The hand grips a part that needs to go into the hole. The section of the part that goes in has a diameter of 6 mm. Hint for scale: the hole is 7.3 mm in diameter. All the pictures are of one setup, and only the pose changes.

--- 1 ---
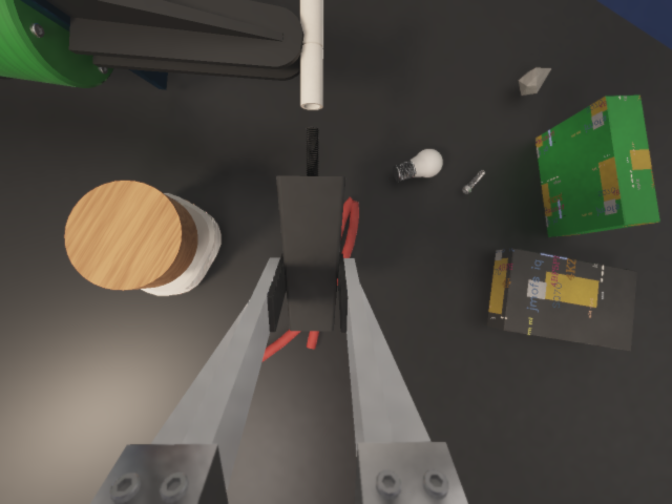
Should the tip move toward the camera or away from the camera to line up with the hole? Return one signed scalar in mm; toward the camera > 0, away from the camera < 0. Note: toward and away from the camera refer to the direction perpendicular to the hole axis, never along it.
1.3

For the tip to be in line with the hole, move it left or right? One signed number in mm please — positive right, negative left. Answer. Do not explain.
-0.3

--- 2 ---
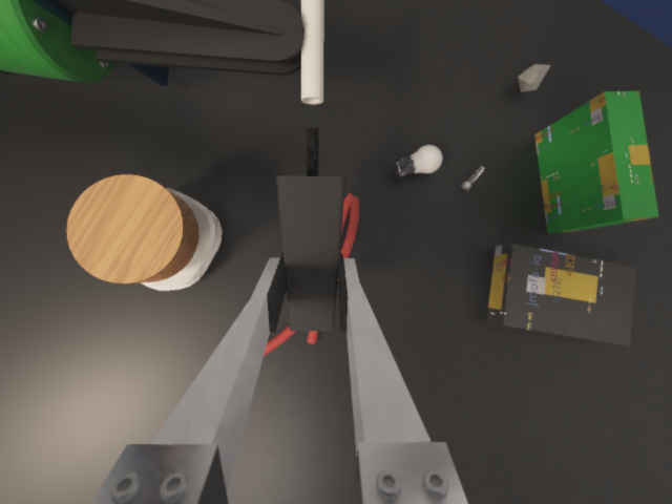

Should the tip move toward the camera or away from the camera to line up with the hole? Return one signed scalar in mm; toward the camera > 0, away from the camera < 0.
0.0

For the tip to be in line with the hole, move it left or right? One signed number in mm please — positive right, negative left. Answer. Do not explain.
0.0
